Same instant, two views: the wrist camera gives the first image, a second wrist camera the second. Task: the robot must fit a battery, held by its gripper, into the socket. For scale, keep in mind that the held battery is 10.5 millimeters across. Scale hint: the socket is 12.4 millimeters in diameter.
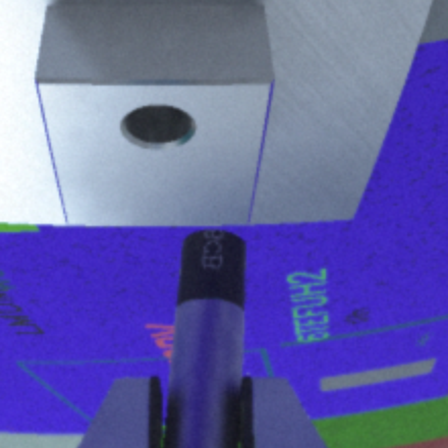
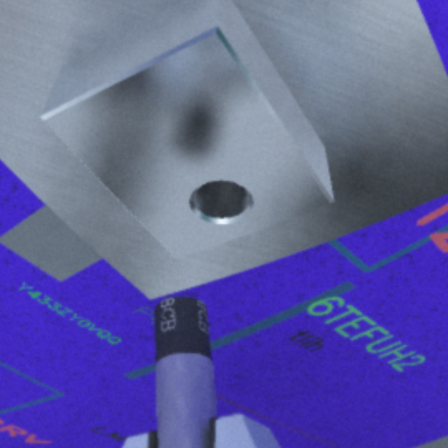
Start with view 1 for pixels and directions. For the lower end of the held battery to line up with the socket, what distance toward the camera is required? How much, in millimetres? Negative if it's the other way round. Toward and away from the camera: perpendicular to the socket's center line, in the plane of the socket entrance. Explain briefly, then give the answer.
View 1: leading end at [214, 244], socket at [158, 128]
View 2: leading end at [180, 309], socket at [221, 203]
Let g be the gap along the axis, d the offset away from view 1's camera, and s the offset to the right in view 1
s ≈ 9.1 mm
In view 1 it looks 19.4 mm out along the axis: 0.8 g + 0.6 d - 0.03 s = 19.4
In view 2 it looks 21.7 mm out along the axis: 0.73 g - 0.57 d + 0.37 s = 21.7
Solving: g = 24.8 mm, d = -0.3 mm
So: -0.3
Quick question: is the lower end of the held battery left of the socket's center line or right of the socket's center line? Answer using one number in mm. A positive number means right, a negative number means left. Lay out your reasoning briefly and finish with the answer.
Leading end at [214, 244], socket at [158, 128]
Gap along the axis ≈ 24.8 mm
Pushed straight in, it lands at [207, 125]
Its miss has a component of 49.4 px right
Scale that way ≈ 5.42 px/mm
Offset = 49.4 / 5.42 = 9.1 mm
So: +9.1
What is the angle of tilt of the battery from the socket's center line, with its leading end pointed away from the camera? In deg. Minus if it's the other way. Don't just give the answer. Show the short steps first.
Leading end at [214, 244]
30 mm back along its center line: [203, 416]
If it were straight, that would be at [224, 419]
The difference has a component of 2.9 px toward the camera
At about 1.55 px/mm, that's 2.9 / 1.55 = 1.9 mm
Its back end leans asin(1.9 / 30) = 4° that way, so its leading end points away from the camera
So: +4
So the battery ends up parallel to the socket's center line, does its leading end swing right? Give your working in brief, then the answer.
Leading end at [214, 244]
30 mm back along its center line: [203, 416]
If it were straight, that would be at [224, 419]
The difference has a component of 21.7 px left
At about 7.1 px/mm, that's 21.7 / 7.1 = 3.1 mm
Its back end leans asin(3.1 / 30) = 6° that way, so its leading end points right
So: No
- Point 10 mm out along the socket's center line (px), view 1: [158, 172]
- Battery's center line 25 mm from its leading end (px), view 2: [188, 424]
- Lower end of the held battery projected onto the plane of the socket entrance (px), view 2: [187, 217]
